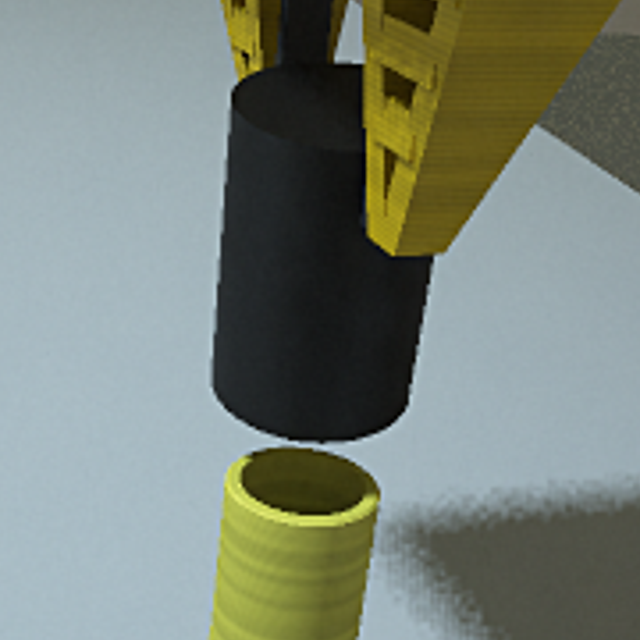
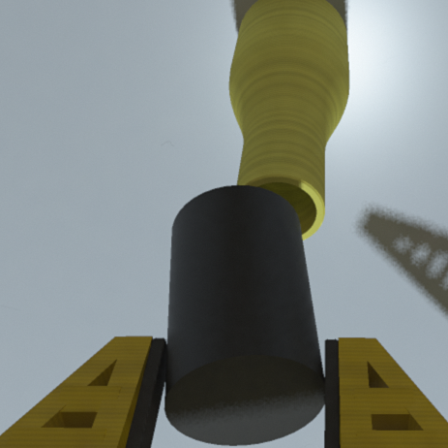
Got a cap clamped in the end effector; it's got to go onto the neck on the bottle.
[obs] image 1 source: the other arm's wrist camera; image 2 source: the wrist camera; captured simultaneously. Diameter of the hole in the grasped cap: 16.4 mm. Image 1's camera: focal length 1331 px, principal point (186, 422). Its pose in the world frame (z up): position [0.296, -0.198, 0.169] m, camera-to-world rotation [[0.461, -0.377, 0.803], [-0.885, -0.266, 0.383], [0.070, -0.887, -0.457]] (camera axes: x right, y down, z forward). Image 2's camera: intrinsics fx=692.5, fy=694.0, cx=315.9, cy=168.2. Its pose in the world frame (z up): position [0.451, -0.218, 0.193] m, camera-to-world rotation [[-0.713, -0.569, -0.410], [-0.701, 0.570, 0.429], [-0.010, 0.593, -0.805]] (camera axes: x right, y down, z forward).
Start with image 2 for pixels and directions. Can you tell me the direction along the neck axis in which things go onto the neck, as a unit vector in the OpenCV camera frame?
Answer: [0.01, -0.59, 0.80]
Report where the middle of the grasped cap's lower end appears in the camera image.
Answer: (236, 231)
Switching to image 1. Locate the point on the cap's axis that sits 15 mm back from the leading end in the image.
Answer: (325, 253)
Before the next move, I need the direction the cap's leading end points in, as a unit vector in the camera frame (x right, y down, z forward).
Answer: [-0.05, 0.81, 0.59]
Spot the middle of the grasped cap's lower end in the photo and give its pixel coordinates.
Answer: (309, 385)
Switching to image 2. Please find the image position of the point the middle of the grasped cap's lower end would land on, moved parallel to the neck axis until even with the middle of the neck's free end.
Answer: (241, 201)
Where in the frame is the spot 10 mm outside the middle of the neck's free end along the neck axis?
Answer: (275, 253)
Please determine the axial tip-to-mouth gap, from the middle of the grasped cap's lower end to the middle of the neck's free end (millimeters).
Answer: 7.5
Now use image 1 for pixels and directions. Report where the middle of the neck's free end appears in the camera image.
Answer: (302, 482)
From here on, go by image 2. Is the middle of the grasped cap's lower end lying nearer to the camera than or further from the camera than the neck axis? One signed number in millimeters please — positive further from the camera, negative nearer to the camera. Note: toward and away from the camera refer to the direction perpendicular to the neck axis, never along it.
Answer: -1.4
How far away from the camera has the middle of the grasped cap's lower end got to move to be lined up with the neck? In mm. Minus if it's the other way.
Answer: 1.4
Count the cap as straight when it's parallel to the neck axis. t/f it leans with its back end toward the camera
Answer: false
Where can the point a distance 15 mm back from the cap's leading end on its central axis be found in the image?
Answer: (241, 308)
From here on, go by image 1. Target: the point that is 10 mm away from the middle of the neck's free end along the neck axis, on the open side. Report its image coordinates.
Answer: (314, 391)
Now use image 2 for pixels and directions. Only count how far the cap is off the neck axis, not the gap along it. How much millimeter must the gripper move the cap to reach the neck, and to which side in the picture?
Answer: 6.4 mm to the right
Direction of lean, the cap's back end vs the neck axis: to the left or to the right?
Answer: Right
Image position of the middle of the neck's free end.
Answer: (278, 212)
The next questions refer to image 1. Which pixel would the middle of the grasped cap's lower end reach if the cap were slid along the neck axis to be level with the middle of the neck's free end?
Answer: (301, 451)
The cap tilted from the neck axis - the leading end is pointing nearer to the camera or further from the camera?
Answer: Further
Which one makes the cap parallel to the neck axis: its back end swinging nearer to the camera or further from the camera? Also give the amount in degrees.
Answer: 9 degrees further
